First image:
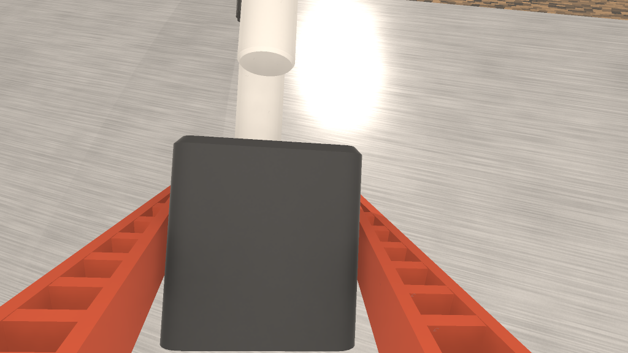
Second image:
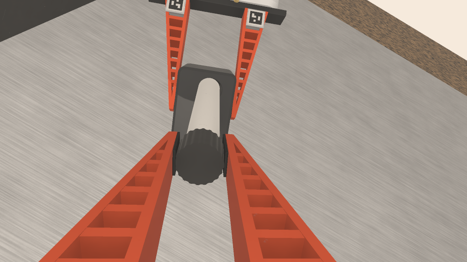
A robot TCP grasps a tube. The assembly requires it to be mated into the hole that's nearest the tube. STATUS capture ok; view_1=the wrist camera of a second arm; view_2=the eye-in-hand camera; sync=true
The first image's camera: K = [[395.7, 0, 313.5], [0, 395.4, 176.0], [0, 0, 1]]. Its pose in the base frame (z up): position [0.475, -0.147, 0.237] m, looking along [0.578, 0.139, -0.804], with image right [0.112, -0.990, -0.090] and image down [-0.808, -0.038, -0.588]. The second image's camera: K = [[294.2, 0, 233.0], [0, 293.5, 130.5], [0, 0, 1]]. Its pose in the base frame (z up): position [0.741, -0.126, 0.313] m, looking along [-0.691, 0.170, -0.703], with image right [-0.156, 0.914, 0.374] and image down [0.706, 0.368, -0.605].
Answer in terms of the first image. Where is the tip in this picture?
[266, 64]

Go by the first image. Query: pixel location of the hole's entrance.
[254, 146]

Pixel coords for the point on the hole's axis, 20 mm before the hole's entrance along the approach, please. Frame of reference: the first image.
[258, 78]

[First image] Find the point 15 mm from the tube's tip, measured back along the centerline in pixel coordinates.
[269, 17]

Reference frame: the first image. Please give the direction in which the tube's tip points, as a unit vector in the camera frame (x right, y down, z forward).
[-0.03, 0.98, -0.20]

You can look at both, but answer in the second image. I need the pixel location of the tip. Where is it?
[209, 88]

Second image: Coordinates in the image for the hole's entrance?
[211, 89]

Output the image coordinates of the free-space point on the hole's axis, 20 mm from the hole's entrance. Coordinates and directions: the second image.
[210, 93]

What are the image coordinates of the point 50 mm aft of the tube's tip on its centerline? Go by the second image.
[206, 110]

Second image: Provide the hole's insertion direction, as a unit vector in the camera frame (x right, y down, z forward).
[-0.07, -0.27, 0.96]

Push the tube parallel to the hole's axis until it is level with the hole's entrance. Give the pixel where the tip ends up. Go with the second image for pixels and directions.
[209, 84]

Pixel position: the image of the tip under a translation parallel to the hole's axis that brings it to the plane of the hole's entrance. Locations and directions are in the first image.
[261, 144]

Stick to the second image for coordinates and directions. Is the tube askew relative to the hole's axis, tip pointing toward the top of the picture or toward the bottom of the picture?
up

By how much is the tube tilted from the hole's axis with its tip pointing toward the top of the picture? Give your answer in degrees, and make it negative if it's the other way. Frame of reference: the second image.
8

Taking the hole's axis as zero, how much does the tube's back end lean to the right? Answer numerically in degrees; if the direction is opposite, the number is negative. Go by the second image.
-1

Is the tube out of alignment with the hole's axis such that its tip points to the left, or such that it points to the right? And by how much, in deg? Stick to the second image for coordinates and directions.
right, 1 degree

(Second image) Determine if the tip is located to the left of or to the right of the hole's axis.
left

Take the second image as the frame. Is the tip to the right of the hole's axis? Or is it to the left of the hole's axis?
left

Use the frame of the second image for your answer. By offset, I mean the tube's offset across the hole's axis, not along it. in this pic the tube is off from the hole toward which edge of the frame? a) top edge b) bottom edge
a

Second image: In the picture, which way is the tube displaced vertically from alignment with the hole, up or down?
Up
